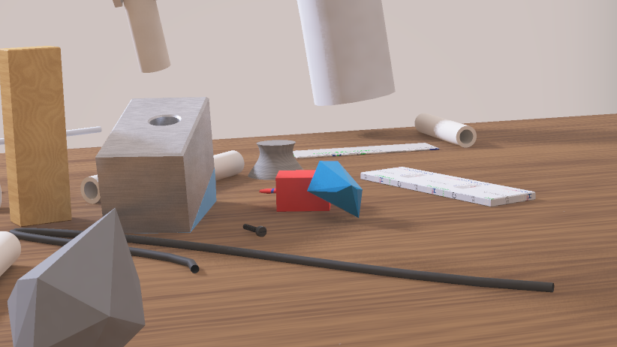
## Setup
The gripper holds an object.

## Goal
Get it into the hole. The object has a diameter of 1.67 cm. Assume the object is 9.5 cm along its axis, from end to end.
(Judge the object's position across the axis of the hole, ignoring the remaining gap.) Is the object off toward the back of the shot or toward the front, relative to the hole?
Toward the front
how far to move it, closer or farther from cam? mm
farther, 20.4 mm
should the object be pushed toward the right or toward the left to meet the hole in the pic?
toward the right
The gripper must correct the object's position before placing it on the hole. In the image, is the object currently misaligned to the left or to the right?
To the left
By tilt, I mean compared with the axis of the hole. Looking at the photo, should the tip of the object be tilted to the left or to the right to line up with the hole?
To the left.
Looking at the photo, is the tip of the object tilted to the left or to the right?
To the right.
